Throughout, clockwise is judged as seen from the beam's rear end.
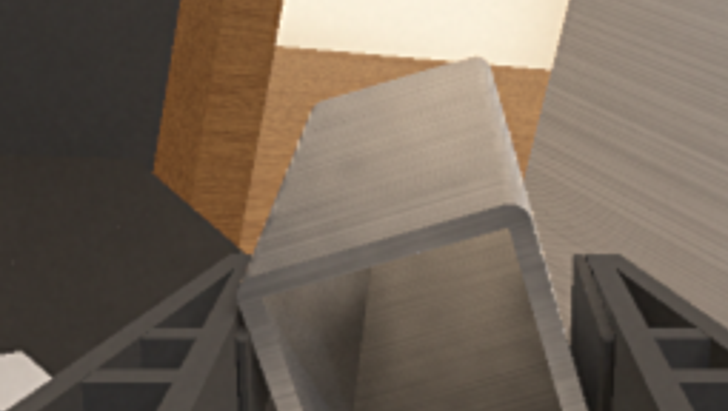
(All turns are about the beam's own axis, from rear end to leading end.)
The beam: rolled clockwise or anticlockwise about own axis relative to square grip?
anticlockwise

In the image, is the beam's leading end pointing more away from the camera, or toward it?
away

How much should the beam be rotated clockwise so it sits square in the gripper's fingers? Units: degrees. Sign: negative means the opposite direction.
17
